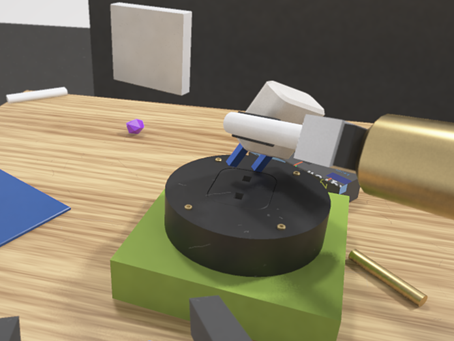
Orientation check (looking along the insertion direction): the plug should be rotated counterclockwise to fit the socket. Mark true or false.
True

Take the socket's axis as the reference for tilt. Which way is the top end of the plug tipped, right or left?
It's tipped right.

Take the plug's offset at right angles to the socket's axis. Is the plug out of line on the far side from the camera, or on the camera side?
On the far side from the camera, 14.0 mm.

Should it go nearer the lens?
Yes

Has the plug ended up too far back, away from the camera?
Yes
